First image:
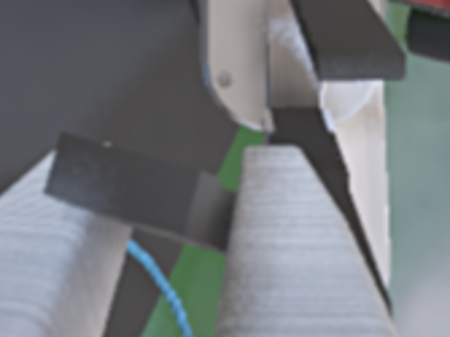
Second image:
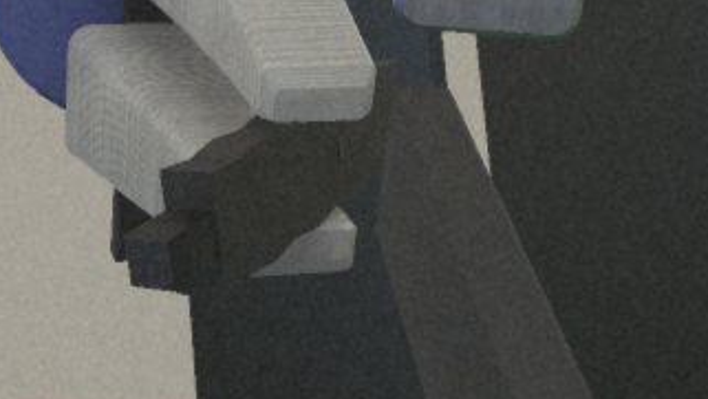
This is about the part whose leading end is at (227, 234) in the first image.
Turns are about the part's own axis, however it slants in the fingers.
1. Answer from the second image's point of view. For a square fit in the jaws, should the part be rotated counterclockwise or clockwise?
clockwise
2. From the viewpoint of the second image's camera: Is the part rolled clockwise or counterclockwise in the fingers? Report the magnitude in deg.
13.5 degrees counterclockwise
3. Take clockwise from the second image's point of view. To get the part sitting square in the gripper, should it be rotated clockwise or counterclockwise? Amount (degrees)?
13.5 degrees clockwise
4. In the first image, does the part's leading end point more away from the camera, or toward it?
away
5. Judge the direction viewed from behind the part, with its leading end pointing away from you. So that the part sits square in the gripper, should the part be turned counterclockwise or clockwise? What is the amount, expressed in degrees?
13.5 degrees counterclockwise
